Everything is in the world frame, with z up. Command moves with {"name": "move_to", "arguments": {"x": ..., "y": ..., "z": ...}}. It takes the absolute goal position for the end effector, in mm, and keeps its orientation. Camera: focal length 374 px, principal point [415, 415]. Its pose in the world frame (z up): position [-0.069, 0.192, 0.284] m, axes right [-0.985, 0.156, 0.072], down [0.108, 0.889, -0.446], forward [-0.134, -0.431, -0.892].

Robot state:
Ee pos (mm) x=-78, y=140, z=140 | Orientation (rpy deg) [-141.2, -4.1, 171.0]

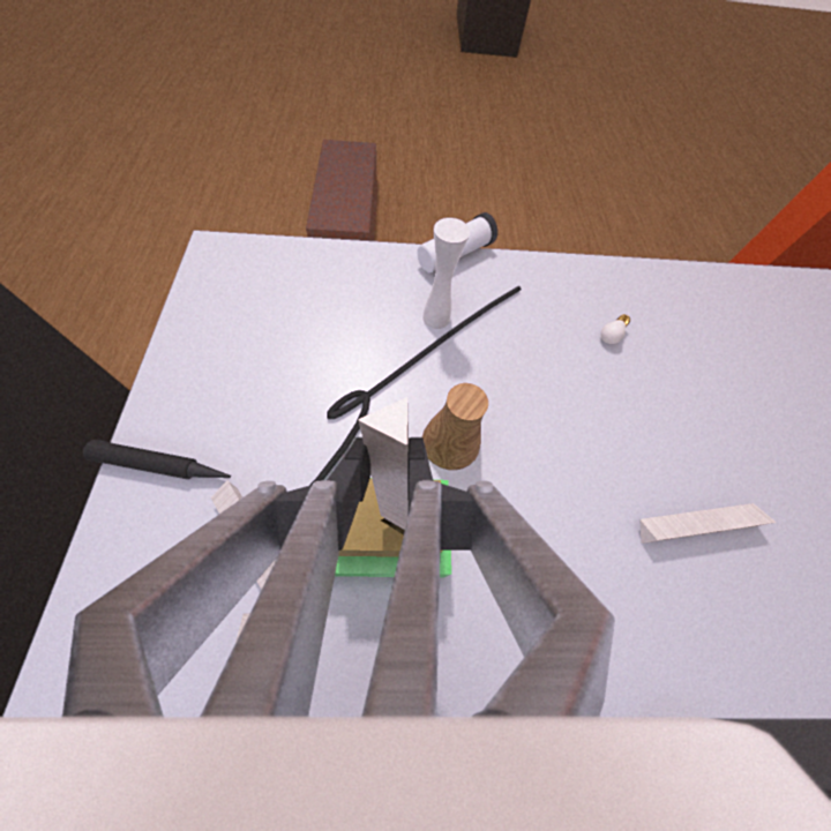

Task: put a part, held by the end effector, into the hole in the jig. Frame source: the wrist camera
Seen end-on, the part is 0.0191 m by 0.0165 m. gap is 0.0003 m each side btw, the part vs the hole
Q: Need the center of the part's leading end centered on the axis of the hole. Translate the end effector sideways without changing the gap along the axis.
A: {"name": "move_to", "arguments": {"x": -78, "y": 141, "z": 140}}

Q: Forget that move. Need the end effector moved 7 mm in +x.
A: {"name": "move_to", "arguments": {"x": -71, "y": 140, "z": 140}}
